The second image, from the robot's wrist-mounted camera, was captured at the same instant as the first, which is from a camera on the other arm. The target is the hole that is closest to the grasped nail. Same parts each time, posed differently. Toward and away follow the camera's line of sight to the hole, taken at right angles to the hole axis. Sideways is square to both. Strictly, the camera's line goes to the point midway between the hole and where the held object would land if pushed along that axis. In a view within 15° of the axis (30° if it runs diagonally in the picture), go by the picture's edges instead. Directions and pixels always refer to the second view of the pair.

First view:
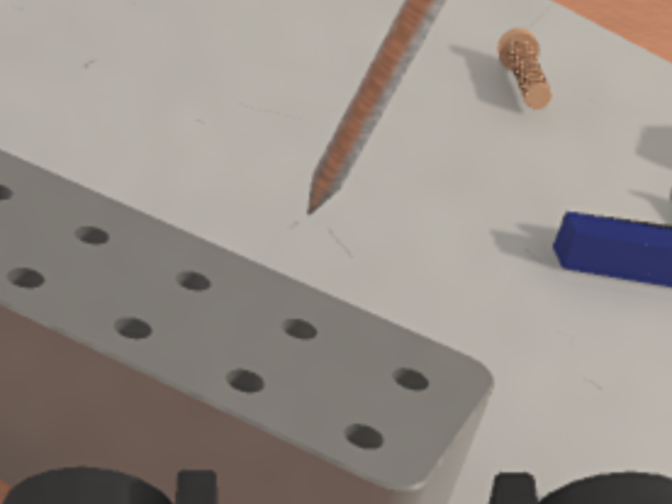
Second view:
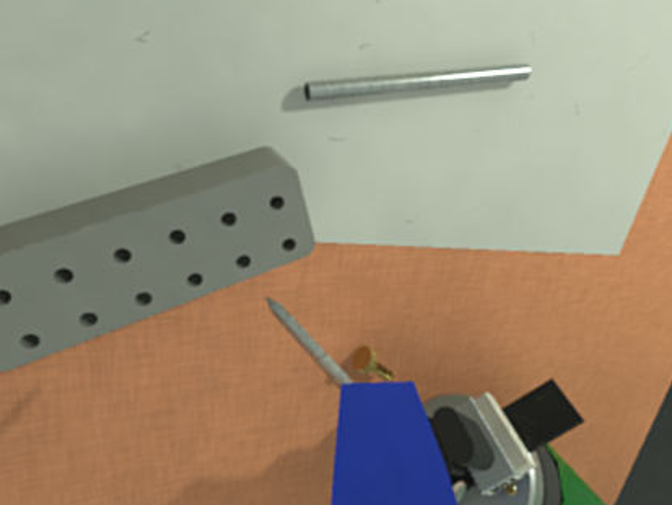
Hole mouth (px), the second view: (243, 261)
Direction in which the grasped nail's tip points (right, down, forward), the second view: [-0.62, -0.41, 0.67]

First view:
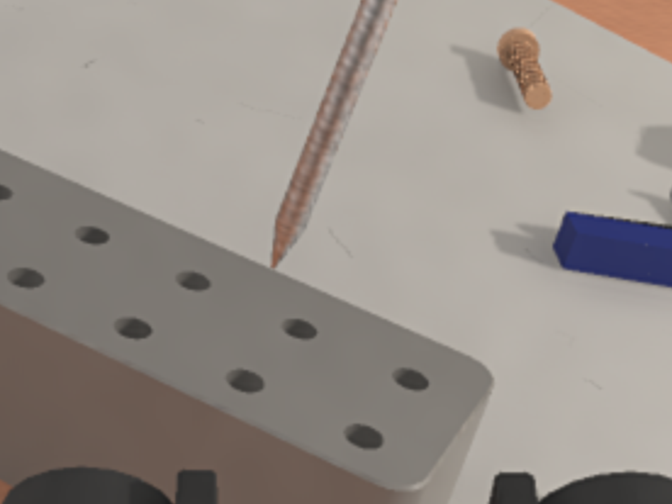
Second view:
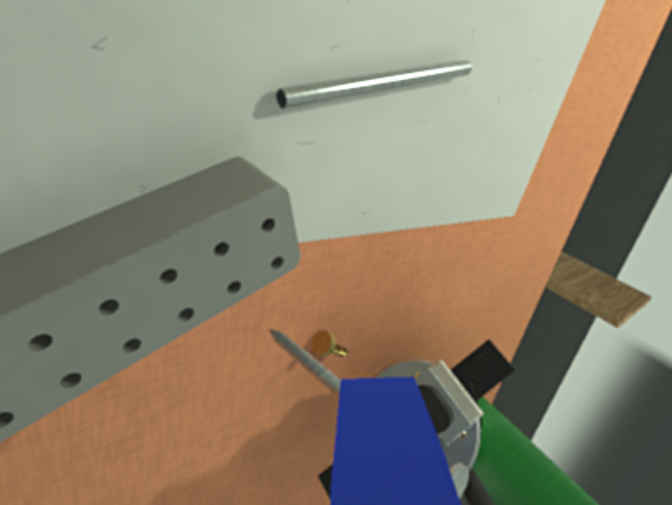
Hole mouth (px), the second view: (234, 287)
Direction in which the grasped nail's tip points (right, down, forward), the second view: [-0.62, -0.20, 0.76]

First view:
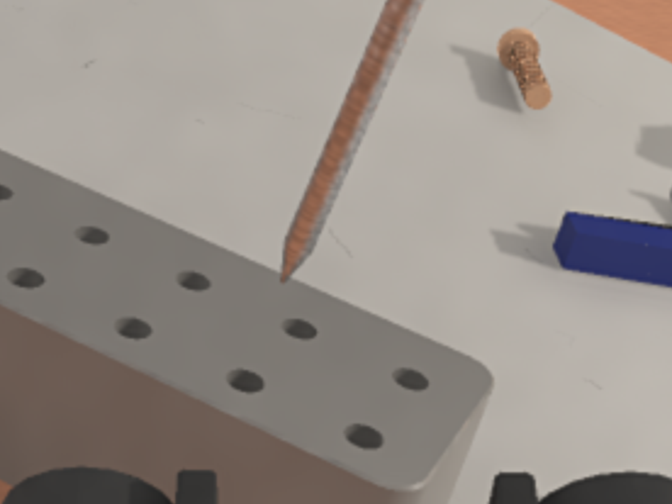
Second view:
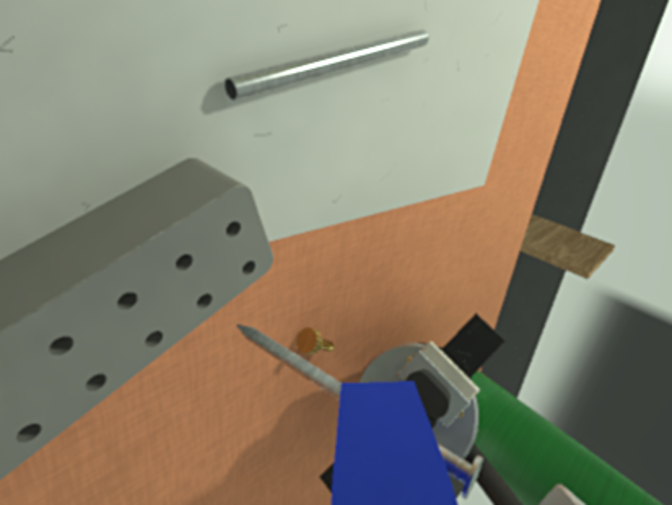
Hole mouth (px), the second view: (204, 301)
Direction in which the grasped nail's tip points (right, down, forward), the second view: [-0.79, -0.28, 0.54]
